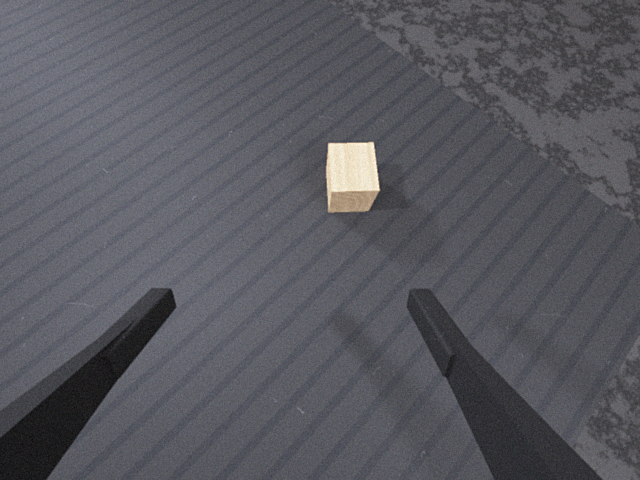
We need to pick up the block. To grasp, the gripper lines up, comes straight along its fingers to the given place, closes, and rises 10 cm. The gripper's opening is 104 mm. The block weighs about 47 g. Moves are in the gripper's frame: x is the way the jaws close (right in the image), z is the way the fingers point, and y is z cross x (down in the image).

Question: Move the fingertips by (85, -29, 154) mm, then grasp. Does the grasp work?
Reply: No

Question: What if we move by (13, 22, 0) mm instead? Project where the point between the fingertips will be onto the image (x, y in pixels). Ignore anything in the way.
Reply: (319, 335)

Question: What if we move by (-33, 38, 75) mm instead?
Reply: (260, 279)

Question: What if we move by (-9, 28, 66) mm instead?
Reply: (288, 275)

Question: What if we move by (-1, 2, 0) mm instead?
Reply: (289, 302)

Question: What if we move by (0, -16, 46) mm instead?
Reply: (298, 228)

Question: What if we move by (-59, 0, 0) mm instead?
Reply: (159, 298)

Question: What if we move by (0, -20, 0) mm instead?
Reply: (290, 258)

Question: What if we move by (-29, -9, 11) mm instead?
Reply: (232, 267)
